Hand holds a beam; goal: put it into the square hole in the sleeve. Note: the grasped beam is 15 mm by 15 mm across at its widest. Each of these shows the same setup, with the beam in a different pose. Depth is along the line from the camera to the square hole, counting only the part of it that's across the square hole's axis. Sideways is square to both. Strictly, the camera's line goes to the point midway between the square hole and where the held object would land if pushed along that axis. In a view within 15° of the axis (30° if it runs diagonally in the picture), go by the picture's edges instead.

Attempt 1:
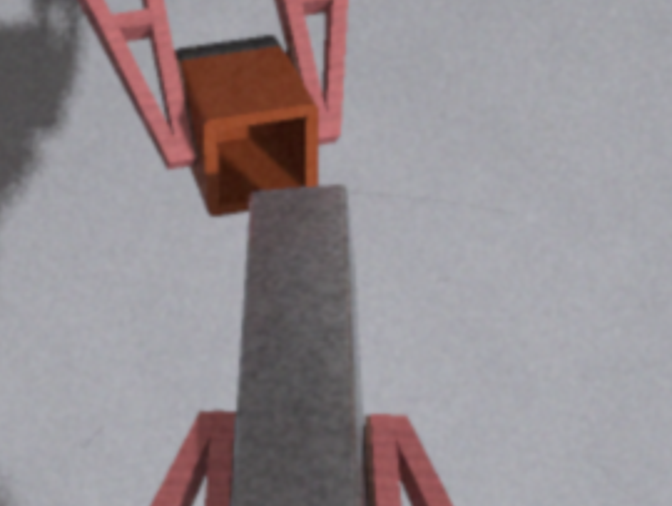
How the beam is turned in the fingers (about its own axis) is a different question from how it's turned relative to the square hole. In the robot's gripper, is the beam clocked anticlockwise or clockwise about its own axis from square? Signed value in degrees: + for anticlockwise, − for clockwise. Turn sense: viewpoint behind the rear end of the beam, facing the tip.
7
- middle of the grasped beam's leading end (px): [302, 227]
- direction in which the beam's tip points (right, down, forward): [0.08, -0.54, 0.84]

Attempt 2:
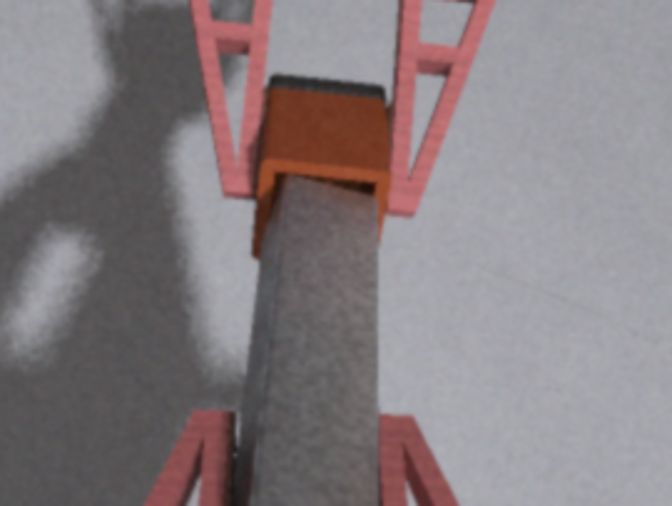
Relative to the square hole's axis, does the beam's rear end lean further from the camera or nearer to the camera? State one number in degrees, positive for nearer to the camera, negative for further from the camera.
-1
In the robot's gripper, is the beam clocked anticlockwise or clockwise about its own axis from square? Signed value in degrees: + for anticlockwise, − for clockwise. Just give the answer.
-16
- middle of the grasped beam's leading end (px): [319, 223]
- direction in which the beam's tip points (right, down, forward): [0.12, -0.56, 0.82]

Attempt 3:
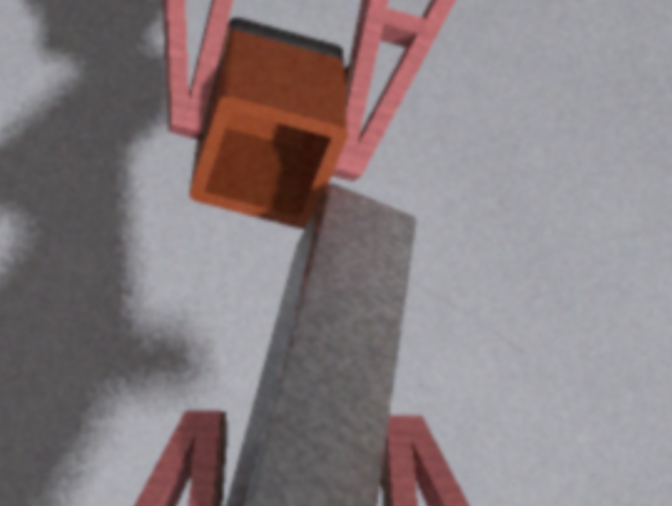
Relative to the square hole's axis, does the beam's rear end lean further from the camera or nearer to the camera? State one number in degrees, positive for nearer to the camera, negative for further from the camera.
1
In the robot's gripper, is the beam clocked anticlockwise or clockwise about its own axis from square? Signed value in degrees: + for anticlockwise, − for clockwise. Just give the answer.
-21
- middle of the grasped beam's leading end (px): [354, 235]
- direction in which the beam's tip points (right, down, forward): [0.23, -0.51, 0.83]

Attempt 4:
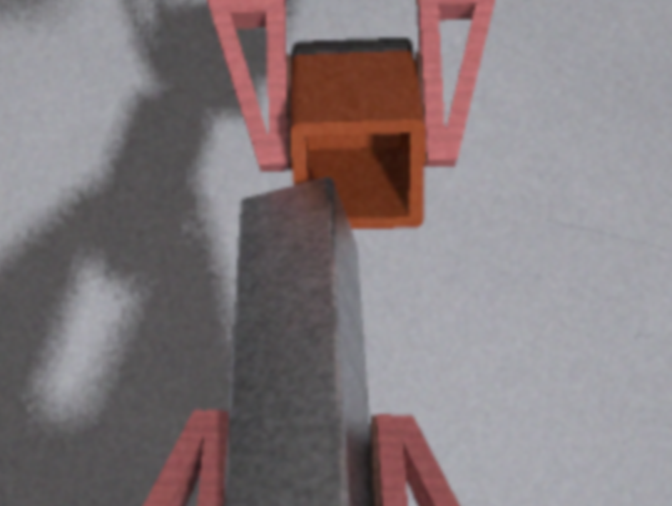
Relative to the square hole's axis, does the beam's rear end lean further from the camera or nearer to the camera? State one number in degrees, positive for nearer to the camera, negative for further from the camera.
0
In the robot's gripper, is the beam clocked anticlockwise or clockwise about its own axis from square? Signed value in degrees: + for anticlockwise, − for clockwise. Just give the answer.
18
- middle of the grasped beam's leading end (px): [299, 225]
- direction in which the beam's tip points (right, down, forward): [0.07, -0.55, 0.83]

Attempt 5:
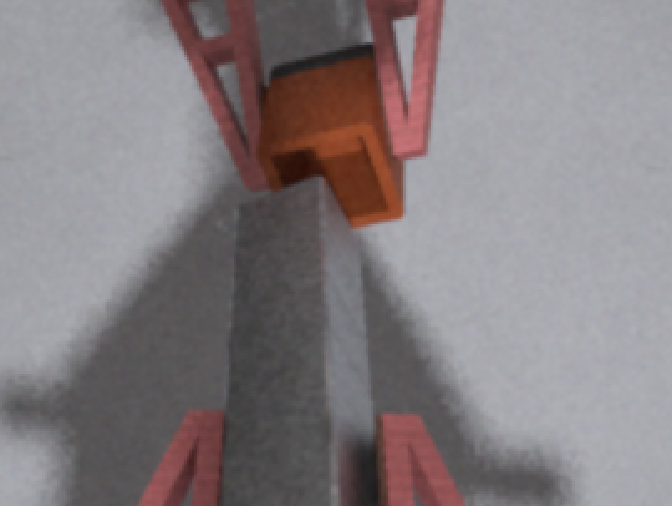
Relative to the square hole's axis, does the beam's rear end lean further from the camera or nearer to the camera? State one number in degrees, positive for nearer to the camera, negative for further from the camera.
2
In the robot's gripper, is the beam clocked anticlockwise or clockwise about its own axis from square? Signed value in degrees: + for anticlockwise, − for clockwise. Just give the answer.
25
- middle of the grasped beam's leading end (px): [297, 227]
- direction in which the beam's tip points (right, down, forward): [0.06, -0.54, 0.84]

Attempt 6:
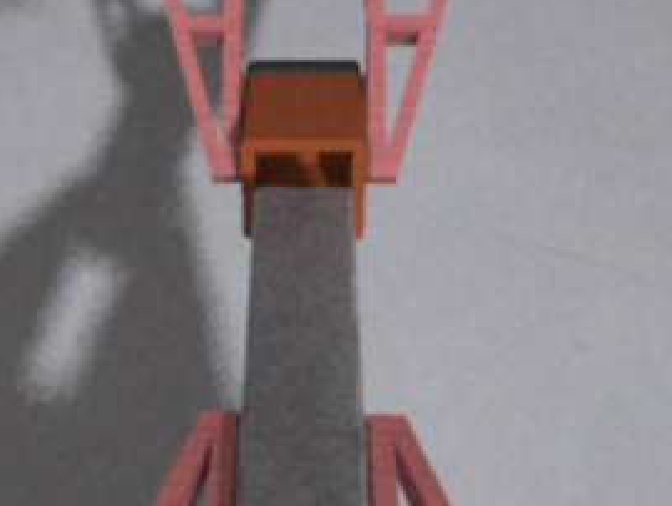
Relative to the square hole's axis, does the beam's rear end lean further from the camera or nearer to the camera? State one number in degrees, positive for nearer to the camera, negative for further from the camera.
0
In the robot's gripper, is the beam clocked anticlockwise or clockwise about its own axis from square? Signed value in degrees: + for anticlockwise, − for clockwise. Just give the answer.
0
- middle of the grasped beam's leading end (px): [303, 227]
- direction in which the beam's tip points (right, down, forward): [0.08, -0.54, 0.84]
